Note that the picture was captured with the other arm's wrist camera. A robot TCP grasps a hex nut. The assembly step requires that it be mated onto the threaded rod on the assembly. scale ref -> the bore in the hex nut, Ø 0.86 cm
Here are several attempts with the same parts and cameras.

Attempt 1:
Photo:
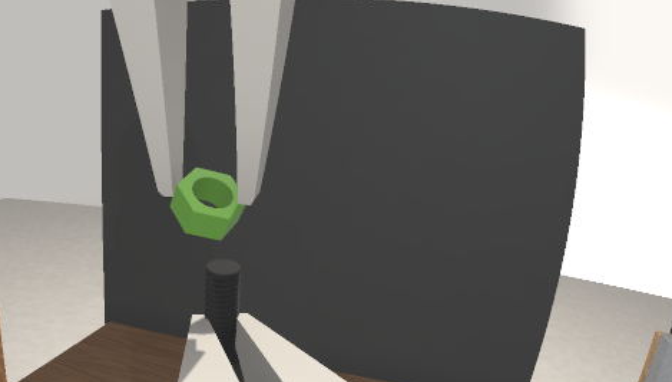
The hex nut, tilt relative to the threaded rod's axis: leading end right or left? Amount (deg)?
Left, 16°

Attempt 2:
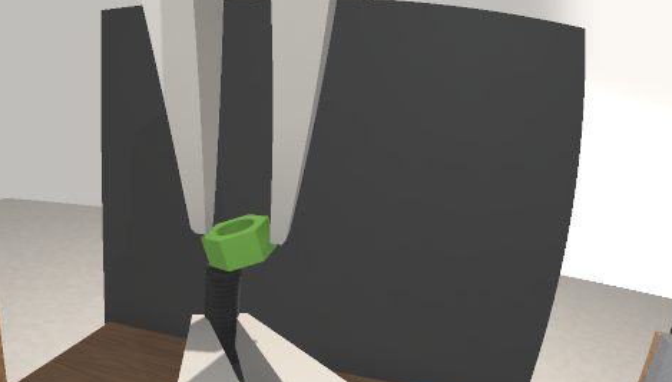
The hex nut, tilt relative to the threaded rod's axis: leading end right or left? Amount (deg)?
Right, 19°

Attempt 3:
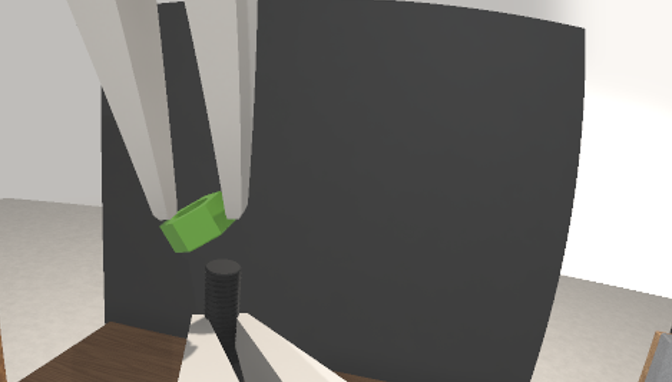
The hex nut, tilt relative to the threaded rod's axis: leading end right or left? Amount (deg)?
Right, 31°

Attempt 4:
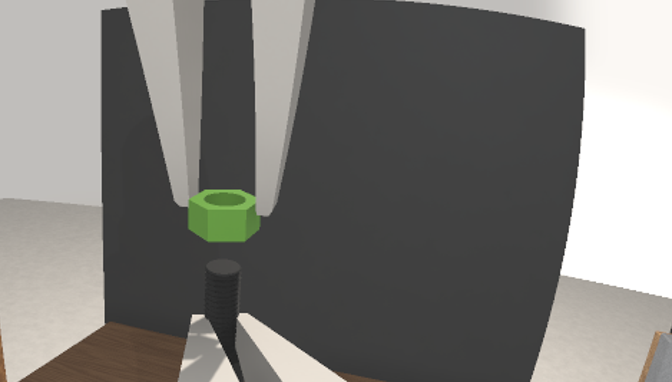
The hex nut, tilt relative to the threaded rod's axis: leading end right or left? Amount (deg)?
0°

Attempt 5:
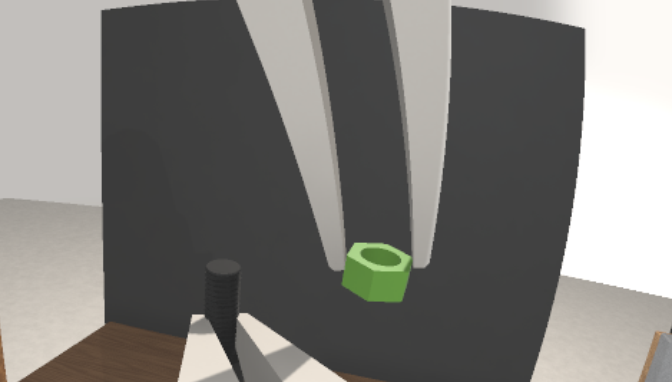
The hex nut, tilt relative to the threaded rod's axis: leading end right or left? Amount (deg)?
Left, 2°

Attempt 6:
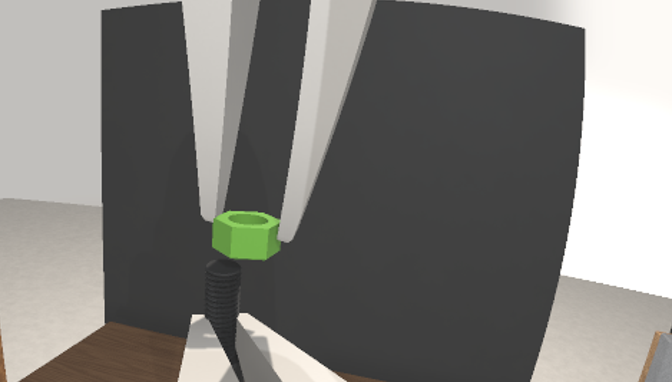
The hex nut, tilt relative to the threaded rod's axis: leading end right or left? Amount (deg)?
Left, 2°

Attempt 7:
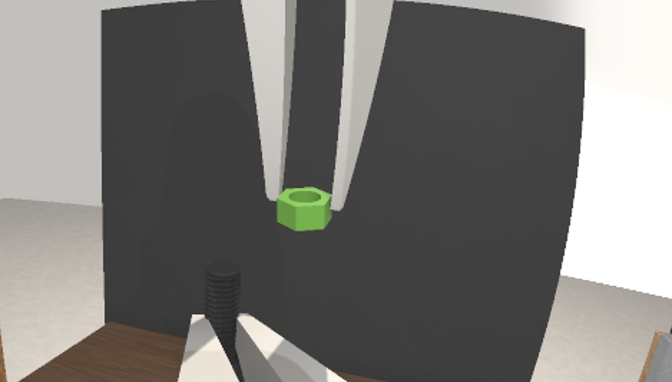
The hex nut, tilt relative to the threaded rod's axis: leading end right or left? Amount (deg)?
Right, 5°

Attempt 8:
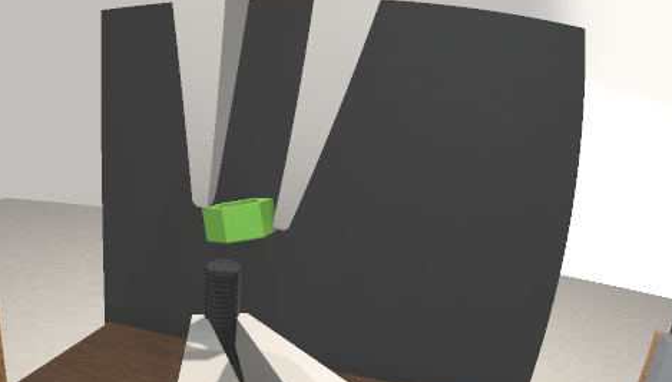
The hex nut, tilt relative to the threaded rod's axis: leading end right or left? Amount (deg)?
Right, 11°
